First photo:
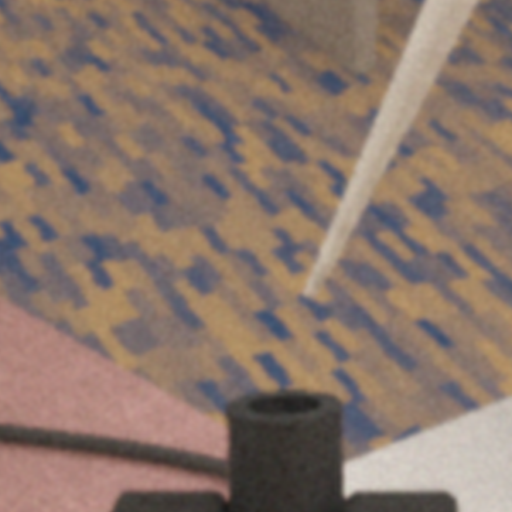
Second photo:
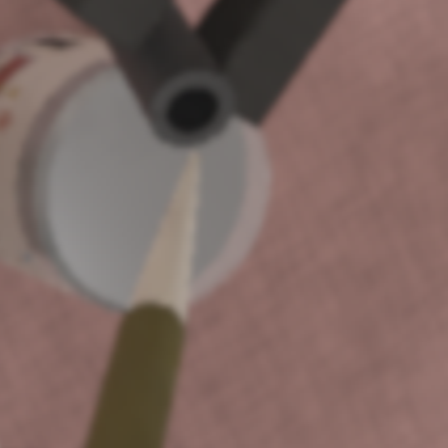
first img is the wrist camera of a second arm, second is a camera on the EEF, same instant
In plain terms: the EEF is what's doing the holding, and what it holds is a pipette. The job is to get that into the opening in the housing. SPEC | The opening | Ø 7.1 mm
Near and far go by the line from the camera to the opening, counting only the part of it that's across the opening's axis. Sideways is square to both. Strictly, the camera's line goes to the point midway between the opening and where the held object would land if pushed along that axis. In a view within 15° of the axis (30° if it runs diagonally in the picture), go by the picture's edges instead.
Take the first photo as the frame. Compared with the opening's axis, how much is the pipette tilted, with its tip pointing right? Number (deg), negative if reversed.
-26

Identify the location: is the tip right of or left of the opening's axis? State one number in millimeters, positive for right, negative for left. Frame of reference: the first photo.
2.4

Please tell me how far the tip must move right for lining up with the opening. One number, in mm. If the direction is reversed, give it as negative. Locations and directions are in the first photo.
-2.4

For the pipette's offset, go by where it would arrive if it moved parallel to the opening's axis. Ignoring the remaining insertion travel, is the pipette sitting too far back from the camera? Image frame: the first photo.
Yes.

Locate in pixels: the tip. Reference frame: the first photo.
(308, 296)

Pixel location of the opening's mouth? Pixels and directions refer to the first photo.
(284, 404)

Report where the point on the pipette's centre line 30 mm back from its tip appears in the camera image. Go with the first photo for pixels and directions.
(445, 13)

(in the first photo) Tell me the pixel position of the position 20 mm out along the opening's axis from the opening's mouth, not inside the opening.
(281, 197)

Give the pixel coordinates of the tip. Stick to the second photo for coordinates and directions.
(194, 157)

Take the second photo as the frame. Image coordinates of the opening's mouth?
(192, 110)

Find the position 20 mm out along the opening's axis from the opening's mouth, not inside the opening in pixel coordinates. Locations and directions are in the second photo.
(244, 199)

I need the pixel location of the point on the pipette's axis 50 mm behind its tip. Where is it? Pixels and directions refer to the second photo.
(150, 341)

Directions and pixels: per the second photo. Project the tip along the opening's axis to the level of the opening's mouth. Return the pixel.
(169, 113)

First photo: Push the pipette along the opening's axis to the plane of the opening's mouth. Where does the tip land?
(310, 399)

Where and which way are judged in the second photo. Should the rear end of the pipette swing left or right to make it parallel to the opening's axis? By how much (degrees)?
Right, 14°
